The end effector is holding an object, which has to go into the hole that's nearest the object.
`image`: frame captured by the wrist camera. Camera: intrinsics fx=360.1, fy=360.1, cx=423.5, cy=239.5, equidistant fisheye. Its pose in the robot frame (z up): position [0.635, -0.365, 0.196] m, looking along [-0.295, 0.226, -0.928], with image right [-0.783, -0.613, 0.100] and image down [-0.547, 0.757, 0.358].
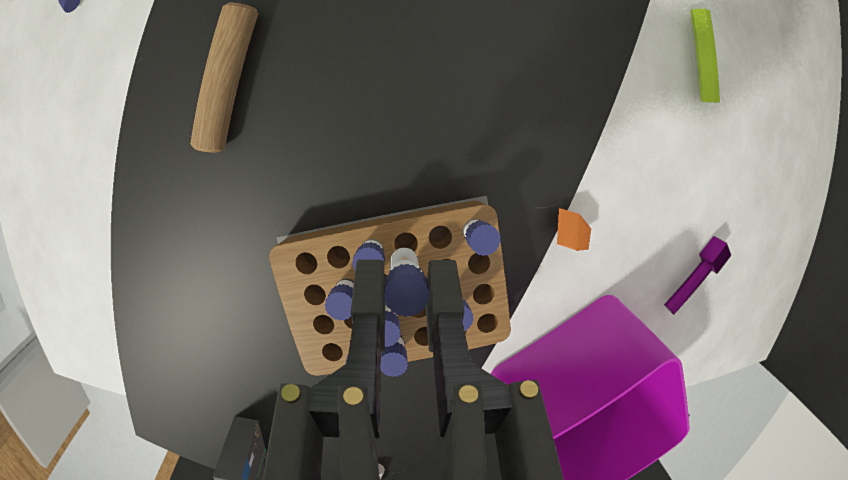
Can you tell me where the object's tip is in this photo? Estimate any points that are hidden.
[404, 260]
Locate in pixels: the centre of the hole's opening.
[406, 243]
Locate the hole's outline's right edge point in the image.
[418, 243]
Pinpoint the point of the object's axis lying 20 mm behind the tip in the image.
[405, 274]
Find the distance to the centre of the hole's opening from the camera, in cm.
18.5 cm
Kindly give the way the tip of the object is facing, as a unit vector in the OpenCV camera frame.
[-0.07, -0.20, 0.98]
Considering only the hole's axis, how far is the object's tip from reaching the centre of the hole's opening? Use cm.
Unclear when looking along the axis: probably 2.6 to 4.6 cm. A look from the side would help.
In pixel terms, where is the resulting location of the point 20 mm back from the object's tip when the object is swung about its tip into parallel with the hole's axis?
[405, 274]
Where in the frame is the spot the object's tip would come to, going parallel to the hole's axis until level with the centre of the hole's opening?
[403, 244]
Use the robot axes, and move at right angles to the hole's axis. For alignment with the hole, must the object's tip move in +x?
no
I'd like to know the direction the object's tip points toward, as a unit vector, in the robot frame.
[-0.12, 0.11, -0.99]
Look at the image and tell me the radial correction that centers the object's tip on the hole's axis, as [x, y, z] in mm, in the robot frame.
[-1.0, -1.3, 0.0]
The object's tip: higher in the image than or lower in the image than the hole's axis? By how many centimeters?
0.0 cm
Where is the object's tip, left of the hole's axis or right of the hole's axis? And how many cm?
left, 0.2 cm
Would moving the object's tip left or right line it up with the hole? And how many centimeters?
right, 0.2 cm
